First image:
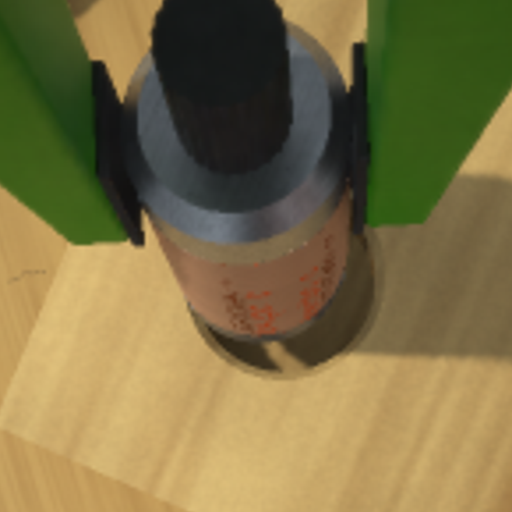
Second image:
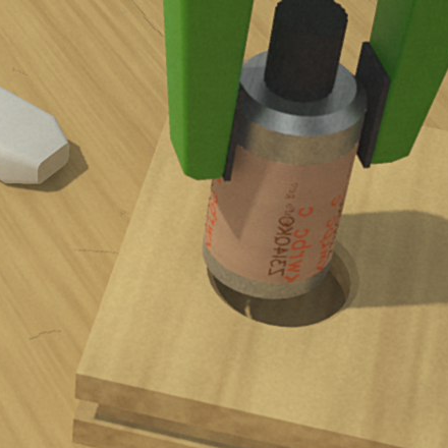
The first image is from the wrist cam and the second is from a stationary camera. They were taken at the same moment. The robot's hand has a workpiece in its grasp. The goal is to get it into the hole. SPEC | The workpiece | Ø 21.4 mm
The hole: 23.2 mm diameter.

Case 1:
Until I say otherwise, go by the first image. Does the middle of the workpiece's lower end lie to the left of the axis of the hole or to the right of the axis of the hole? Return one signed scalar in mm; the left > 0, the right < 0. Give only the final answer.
+2.3

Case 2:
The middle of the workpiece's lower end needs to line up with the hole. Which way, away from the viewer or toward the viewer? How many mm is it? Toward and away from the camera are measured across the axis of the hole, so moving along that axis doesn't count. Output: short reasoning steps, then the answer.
The first image: bottom at (261, 262), hole at (284, 278)
The second image: bottom at (263, 262), hole at (282, 271)
Let g be the gap along the axis, d the offset away from the first image's camera, and s the offset to the right in the first image
s ≈ -2.3 mm
In the first image it looks 2.5 mm out along the axis: 0.29 g + 0.96 d + 0.03 s = 2.5
In the second image it looks 0.8 mm out along the axis: 0.72 g + 0.57 d + 0.41 s = 0.8
Solving: g = 0.4 mm, d = 2.6 mm
So: 2.6 mm toward

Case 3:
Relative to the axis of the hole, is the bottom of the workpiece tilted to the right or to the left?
Left

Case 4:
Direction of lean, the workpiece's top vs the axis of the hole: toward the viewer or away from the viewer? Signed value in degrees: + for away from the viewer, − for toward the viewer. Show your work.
If it were straight, the workpiece would be seen about 18° from end-on
It's seen about 20° from end-on
Its top leans 20 - 18 = 2° away from the viewer, so its bottom points toward the viewer
So: +2
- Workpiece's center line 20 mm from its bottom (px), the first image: (249, 196)
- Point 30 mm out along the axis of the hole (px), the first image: (264, 185)
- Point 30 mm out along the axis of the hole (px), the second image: (309, 133)
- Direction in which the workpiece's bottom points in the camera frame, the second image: [-0.05, 0.71, 0.70]
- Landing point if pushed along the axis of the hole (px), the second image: (263, 264)
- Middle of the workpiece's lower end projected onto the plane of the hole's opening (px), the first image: (262, 263)
